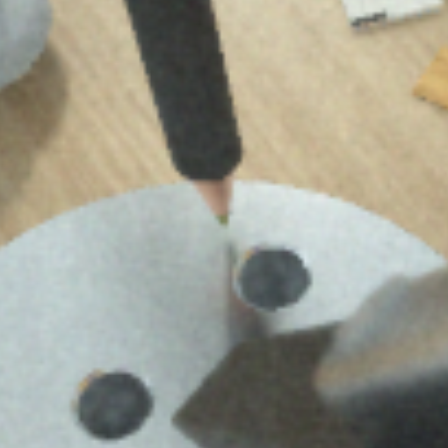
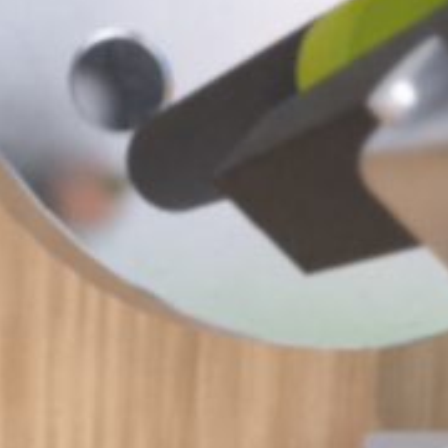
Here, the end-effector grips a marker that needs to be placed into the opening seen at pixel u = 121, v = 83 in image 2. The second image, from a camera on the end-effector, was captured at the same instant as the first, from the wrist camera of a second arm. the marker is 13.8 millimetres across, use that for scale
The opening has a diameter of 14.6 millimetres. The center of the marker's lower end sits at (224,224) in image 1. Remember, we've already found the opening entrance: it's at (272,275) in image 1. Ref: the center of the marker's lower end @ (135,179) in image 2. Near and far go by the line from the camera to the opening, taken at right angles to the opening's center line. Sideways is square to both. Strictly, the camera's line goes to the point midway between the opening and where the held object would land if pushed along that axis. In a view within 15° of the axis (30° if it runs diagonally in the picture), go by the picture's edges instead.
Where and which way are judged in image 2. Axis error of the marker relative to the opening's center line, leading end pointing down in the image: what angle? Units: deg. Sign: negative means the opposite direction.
1

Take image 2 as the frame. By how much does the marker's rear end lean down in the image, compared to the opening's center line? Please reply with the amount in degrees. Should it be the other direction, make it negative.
-1

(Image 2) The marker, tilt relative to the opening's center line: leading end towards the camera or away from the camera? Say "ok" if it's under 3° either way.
ok

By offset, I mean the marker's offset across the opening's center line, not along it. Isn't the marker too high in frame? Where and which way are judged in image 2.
No

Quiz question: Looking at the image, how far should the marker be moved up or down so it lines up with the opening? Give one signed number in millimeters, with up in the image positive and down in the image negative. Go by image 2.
+13.9 mm
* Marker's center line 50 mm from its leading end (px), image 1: (186,72)
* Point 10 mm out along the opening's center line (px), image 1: (265,251)
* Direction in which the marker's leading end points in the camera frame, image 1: [-0.03, 0.43, 0.90]
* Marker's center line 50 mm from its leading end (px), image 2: (223,140)
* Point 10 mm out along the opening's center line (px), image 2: (137,73)
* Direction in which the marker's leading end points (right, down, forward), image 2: [-0.31, -0.08, 0.95]
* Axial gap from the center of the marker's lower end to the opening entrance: 2.7 mm
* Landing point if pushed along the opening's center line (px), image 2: (131,180)
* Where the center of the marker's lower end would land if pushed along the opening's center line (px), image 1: (226,230)
